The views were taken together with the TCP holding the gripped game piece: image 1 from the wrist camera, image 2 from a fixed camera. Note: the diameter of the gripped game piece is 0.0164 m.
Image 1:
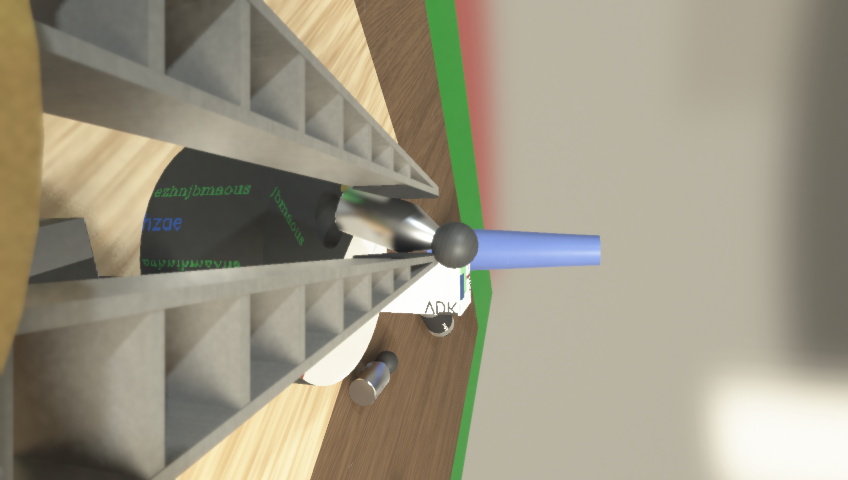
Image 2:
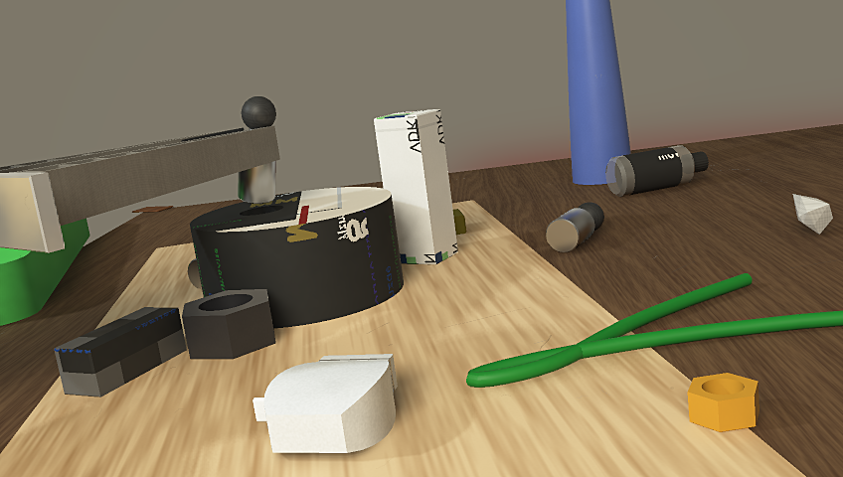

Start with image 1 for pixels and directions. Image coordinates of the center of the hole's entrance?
(330, 219)
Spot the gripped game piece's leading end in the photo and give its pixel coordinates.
(348, 207)
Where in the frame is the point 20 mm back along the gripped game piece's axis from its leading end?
(401, 226)
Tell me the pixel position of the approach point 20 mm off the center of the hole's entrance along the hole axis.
(386, 218)
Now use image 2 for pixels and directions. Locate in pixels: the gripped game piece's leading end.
(256, 196)
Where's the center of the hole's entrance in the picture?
(261, 210)
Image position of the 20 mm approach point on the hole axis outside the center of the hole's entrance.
(253, 165)
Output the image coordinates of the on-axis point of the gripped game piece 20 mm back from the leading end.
(257, 154)
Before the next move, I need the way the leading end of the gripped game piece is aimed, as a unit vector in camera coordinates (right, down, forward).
[-0.11, 0.90, 0.43]
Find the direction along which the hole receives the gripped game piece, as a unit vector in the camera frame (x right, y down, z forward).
[0.13, 0.97, 0.22]
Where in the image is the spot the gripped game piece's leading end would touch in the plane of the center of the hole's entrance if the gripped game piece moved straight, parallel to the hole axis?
(258, 209)
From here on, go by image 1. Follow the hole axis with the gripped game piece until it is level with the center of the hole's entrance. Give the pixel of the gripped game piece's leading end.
(332, 207)
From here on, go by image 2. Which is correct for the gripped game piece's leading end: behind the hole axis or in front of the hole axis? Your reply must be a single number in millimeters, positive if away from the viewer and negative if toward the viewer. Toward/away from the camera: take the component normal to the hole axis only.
4.2
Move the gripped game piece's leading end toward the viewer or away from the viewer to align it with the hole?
toward
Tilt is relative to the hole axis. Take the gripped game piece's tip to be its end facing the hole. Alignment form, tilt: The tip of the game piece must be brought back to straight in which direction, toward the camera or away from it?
The tip must be brought back 16° toward the camera.
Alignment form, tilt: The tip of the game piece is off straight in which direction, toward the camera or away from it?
The tip is off straight by 16° away from the camera.
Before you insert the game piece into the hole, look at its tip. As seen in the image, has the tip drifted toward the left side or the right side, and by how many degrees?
The left side, 10 degrees
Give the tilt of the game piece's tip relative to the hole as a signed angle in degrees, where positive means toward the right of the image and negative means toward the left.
-10°
